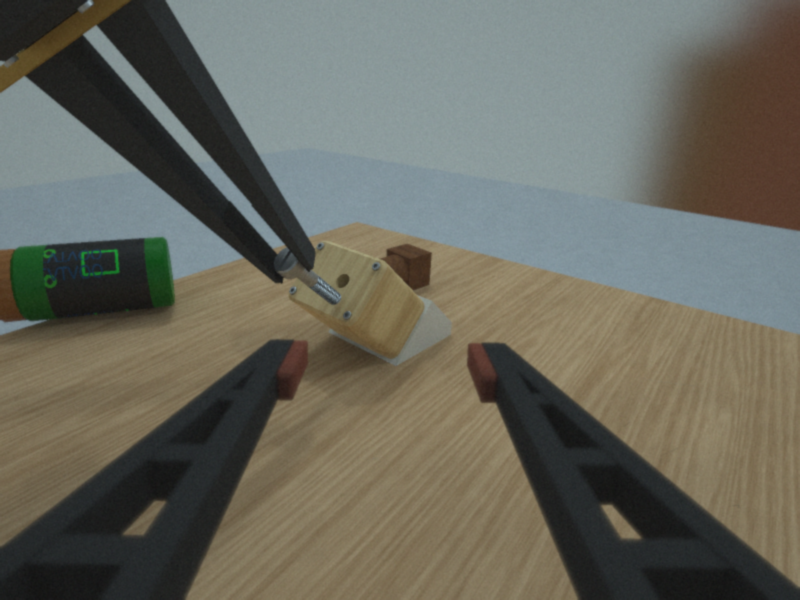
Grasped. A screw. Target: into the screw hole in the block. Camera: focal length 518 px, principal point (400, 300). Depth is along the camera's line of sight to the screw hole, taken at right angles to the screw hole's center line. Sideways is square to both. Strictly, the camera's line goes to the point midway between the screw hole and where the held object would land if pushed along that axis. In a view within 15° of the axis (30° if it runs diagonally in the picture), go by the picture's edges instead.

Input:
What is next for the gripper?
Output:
Move the screw 10.3 mm up in the image and 7.6 mm away from the camera. Then push it straight in.
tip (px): (335, 299)
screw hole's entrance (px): (342, 280)
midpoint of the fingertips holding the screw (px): (297, 268)
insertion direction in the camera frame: [0.44, 0.43, 0.79]
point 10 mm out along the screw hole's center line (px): (333, 272)
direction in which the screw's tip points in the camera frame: [0.45, 0.44, 0.78]
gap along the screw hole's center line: 3.1 mm
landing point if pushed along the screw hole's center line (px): (338, 301)
